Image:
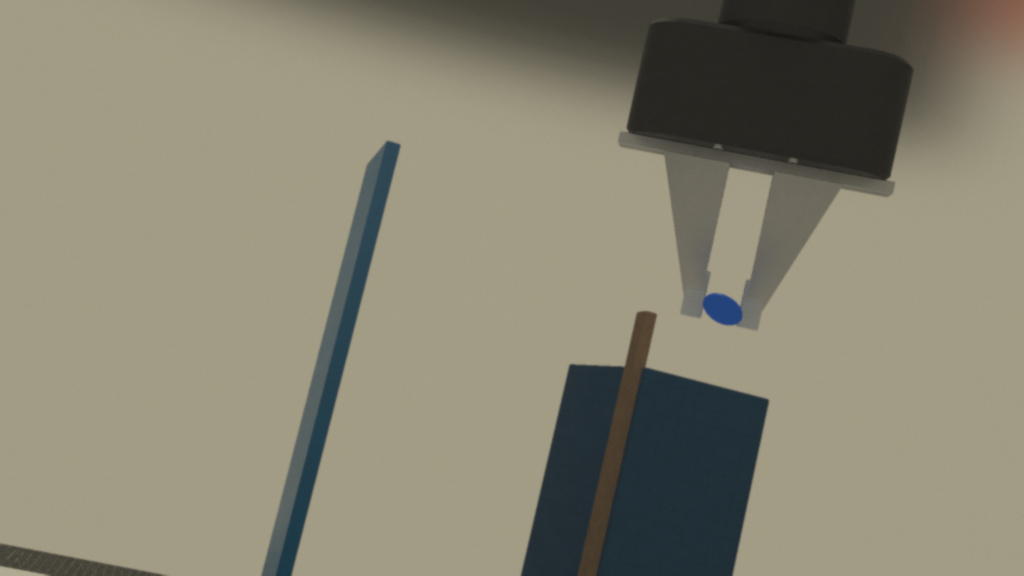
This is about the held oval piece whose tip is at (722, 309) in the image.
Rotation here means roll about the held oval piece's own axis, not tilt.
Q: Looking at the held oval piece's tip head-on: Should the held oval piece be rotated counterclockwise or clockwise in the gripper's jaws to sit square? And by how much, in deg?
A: 19° counterclockwise
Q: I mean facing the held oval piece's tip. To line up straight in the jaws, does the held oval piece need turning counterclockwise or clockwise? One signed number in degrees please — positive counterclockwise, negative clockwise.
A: 19
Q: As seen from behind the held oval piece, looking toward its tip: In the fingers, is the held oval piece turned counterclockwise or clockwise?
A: Counterclockwise
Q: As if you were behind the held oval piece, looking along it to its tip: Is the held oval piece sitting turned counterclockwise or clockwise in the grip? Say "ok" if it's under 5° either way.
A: Counterclockwise
